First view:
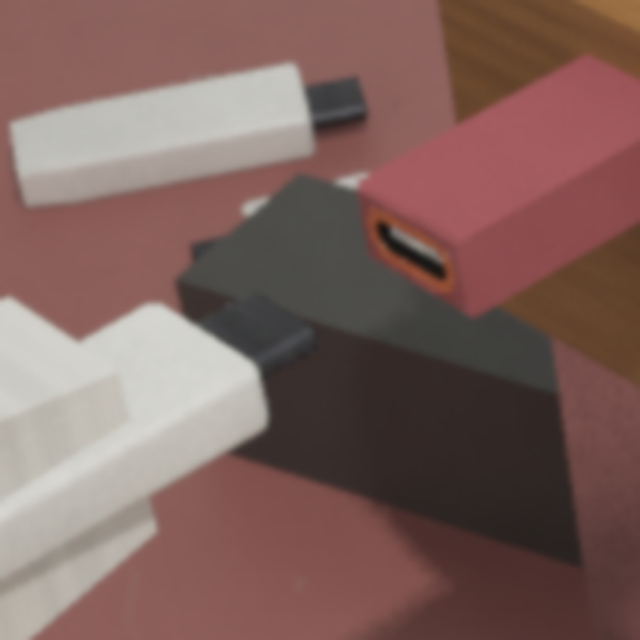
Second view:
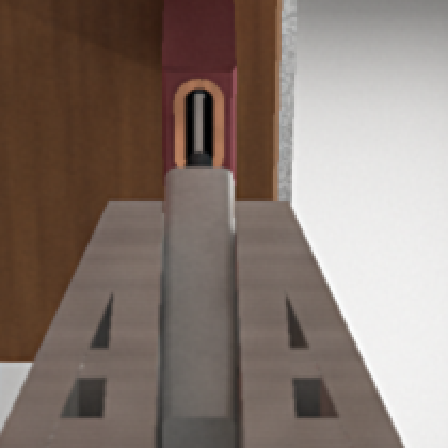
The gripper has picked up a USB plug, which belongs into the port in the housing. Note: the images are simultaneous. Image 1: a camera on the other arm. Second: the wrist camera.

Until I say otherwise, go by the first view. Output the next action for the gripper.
It's lined up and straight, so slide it straight in.
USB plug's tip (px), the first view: (286,320)
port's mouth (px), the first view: (411,250)
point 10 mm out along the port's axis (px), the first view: (307,309)
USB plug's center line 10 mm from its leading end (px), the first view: (179,381)
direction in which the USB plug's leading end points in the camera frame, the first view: [0.75, -0.50, 0.44]
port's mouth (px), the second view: (199,128)
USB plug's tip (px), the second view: (199,191)
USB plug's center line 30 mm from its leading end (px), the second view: (199,392)
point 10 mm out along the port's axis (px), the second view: (199,182)
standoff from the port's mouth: 11.9 mm
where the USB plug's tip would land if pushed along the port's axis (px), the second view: (199,127)
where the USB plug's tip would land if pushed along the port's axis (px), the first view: (410,250)
